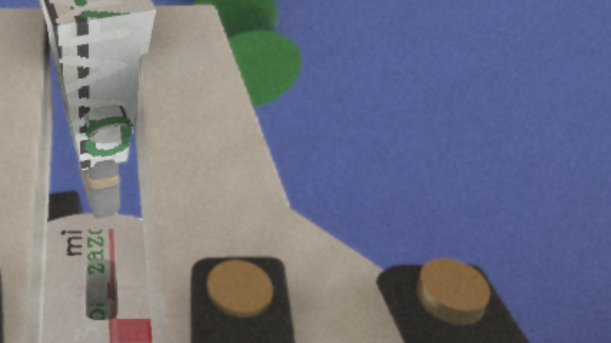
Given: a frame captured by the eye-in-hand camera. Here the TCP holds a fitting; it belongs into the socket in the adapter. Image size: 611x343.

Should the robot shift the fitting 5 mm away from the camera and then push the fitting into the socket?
Not yet. That move goes the wrong way. Roll the fitting 12.0 deg clockwise, as seen from its back end. Move the fitting 5 mm towards the camera. Then guide it straight in.
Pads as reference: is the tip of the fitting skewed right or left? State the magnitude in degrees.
Right, 2.0 deg
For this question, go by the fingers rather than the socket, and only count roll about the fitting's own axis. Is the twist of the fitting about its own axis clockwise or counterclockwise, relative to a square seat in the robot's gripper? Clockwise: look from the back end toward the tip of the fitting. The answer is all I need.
Counterclockwise
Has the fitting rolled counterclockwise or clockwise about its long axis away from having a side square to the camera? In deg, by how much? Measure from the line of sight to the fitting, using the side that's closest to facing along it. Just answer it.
Counterclockwise, 10.4 deg
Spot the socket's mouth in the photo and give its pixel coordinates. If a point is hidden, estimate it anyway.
(101, 288)
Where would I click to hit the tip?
(99, 196)
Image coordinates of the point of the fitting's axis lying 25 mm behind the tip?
(90, 41)
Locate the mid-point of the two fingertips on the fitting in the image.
(92, 63)
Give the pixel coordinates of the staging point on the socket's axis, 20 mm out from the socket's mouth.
(98, 179)
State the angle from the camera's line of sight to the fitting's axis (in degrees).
44.9 deg
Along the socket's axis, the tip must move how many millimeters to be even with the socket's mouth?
12 mm
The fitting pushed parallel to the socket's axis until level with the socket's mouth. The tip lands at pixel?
(101, 257)
